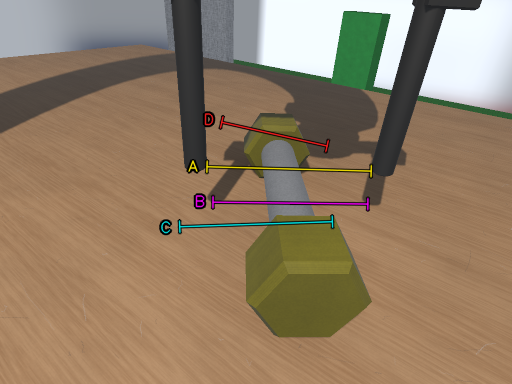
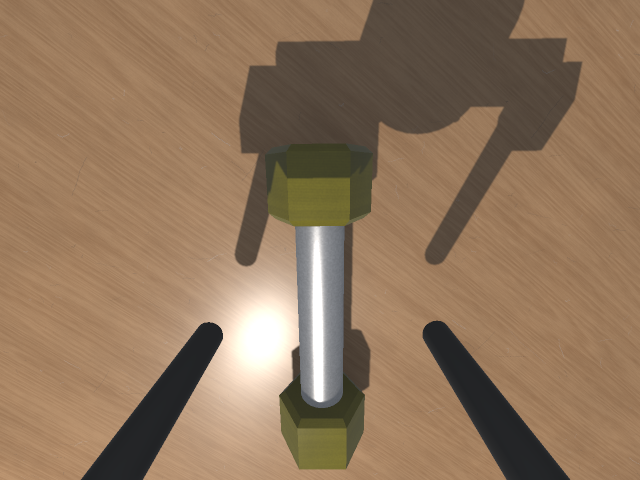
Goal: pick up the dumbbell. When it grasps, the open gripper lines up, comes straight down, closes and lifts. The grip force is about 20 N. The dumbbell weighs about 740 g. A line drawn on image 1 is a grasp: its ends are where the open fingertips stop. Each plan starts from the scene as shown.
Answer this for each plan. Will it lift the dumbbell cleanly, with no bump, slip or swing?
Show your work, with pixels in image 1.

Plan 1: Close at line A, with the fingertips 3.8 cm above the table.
Open fingertips: (207, 166) and (371, 171)
Way in: clear.
Between the pads: nothing. They close 0.4 cm short of it.
Answer: No.

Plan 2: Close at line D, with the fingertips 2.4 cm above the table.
Open fingertips: (221, 122) and (327, 146)
Way in: clear.
The fingers overlap it by 1.8 cm from their tips.
They meet a corner or a slope.
That's too steep for friction to hold.
Answer: No.
